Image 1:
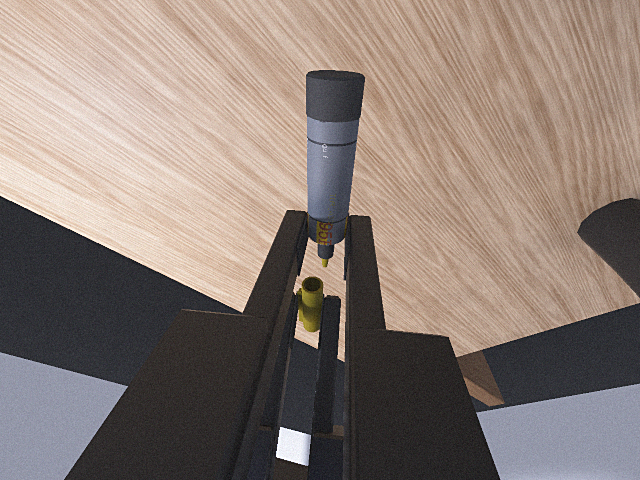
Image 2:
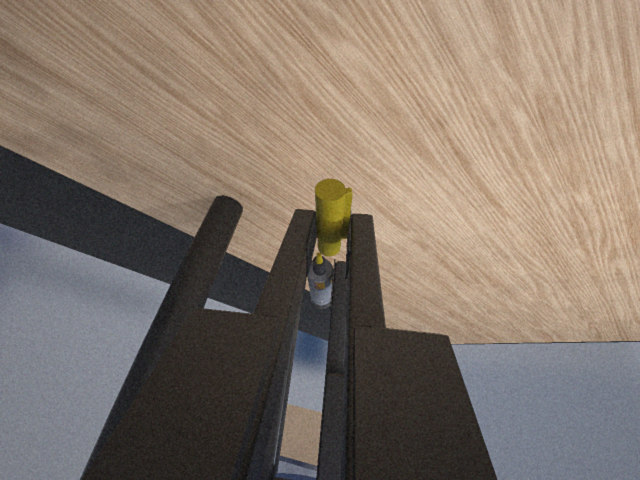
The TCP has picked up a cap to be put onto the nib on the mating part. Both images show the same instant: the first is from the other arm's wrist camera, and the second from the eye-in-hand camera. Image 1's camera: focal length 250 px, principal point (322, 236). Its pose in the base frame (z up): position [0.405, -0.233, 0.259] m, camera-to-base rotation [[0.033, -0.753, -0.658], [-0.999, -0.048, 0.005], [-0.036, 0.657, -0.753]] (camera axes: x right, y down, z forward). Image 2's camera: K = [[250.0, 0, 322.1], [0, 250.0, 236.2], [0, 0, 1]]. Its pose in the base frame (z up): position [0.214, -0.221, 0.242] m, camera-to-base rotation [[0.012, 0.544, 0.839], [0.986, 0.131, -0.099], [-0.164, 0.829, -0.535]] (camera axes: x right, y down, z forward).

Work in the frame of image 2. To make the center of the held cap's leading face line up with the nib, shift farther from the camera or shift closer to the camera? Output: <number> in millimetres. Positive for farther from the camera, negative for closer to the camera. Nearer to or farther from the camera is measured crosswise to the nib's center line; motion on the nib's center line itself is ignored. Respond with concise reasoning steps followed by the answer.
Image 2: leading end at (329, 247), nib at (318, 254)
Image 1: leading end at (312, 284), nib at (324, 265)
Let g be the gap along the axis, d the offset away from image 2's camera, and s the offset to the right in image 2
s ≈ 5.0 mm
In image 2 it looks 3.0 mm out along the axis: 0.46 g + 0.89 d - 0.04 s = 3.0
In image 1 it looks 9.1 mm out along the axis: 0.7 g - 0.71 d - 0.12 s = 9.1
Solving: g = 11.5 mm, d = -2.3 mm
So: 2.3

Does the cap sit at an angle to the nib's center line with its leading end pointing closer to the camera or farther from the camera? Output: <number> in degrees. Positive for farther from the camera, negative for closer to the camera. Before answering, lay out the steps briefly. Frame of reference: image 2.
Leading end at (329, 247)
30 mm back along its center line: (330, 202)
If it were straight, that would be at (329, 205)
The difference has a component of 3.2 px farther from the camera
At about 2.26 px/mm, that's 3.2 / 2.26 = 1.4 mm
Its rear end leans asin(1.4 / 30) = 3° that way, so its leading end points closer to the camera
So: -3

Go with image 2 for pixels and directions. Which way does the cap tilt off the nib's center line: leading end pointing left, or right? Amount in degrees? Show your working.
Leading end at (329, 247)
30 mm back along its center line: (330, 202)
If it were straight, that would be at (329, 205)
The difference has a component of 0.5 px right
At about 2.87 px/mm, that's 0.5 / 2.87 = 0.2 mm
Its rear end leans asin(0.2 / 30) = 0° that way
So: 0°
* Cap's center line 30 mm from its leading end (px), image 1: (312, 317)
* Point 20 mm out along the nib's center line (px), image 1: (323, 294)
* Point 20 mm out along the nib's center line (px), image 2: (317, 233)
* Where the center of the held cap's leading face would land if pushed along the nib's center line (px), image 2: (329, 258)
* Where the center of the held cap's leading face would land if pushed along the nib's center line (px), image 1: (312, 267)

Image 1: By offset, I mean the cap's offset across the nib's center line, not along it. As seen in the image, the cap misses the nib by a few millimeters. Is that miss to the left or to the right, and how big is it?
To the left, 5.4 mm

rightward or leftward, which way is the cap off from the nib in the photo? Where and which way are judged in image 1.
leftward
